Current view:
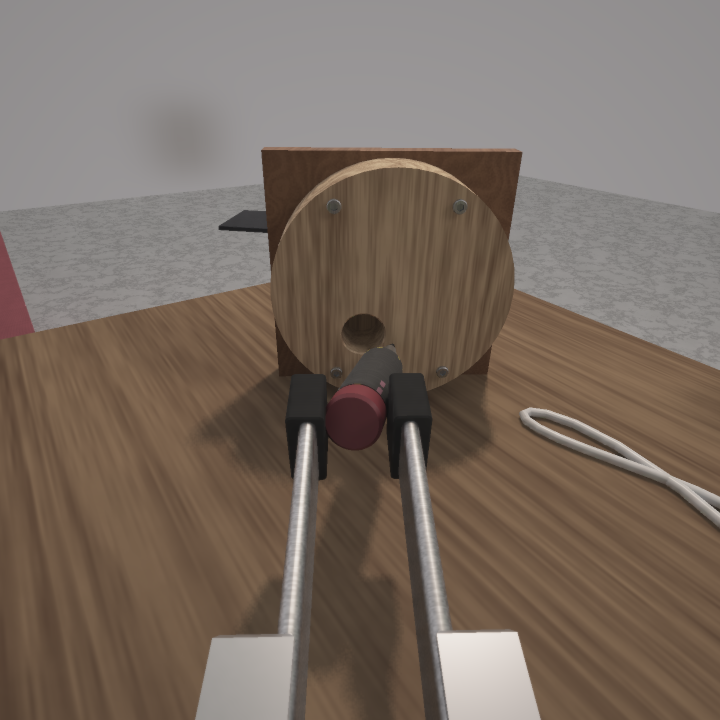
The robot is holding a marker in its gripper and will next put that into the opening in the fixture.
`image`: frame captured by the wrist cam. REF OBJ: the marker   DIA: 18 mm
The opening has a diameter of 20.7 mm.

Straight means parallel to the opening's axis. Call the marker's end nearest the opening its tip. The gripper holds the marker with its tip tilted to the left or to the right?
The tip is tilted to the right.
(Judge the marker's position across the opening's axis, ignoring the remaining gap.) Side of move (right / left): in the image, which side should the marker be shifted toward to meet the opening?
Left
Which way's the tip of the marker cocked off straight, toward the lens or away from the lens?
Away
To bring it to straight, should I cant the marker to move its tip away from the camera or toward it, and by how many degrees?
Tip toward the camera, 17°
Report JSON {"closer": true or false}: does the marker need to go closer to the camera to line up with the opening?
{"closer": true}
